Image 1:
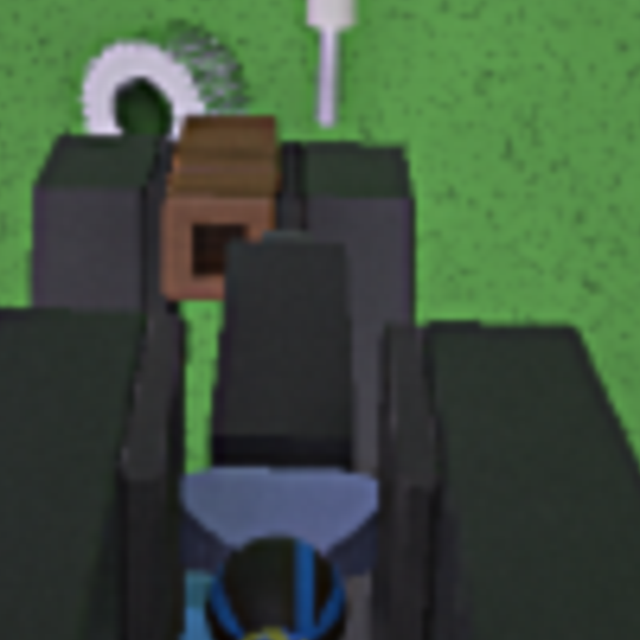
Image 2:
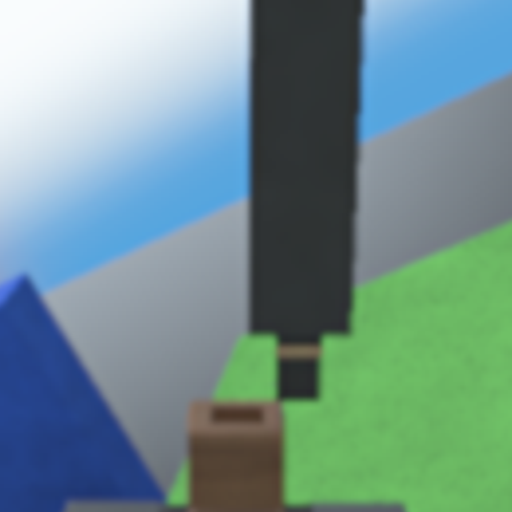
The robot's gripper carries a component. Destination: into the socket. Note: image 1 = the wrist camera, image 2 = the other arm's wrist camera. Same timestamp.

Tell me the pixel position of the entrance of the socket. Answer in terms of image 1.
[219, 251]
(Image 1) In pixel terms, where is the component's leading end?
[287, 254]
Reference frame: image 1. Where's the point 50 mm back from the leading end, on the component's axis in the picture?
[277, 578]
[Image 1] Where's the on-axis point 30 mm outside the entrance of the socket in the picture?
[199, 414]
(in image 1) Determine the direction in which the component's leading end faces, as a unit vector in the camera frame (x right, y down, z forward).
[0.00, -0.40, 0.92]
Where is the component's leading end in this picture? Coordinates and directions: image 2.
[297, 394]
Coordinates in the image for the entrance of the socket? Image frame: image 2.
[236, 413]
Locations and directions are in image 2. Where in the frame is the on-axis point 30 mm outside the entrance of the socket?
[236, 1]
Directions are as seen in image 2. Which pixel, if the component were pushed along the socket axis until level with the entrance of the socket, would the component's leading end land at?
[296, 412]
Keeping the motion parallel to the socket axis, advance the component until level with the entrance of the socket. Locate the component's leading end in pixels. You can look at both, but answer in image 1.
[287, 248]
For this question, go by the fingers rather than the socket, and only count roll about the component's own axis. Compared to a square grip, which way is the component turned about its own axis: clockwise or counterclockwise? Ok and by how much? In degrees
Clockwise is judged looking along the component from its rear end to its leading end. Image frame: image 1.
Unclear from this view: somewhere between 19° clockwise and 13° counterclockwise. A closer look or another angle would help.
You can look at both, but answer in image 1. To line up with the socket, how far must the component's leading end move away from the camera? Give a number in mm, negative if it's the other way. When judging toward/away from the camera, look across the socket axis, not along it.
0.7
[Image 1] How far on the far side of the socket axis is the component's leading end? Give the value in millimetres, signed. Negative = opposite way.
-0.7
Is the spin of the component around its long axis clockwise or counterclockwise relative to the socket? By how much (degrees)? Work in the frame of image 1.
Hard to tell from this view: probably between 10° clockwise and 22° counterclockwise. I'd look again from closer, or from another side.
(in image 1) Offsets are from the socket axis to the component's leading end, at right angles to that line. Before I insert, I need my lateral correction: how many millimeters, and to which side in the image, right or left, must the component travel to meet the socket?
4.8 mm, left
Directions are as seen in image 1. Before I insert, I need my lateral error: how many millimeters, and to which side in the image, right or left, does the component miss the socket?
4.8 mm, right
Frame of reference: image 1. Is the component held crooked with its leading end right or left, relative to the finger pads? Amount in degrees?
0°
